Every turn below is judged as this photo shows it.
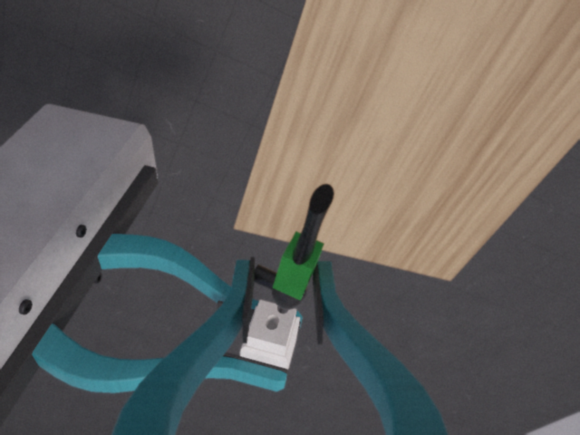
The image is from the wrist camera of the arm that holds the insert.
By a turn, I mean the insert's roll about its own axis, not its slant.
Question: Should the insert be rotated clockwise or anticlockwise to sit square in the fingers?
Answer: anticlockwise
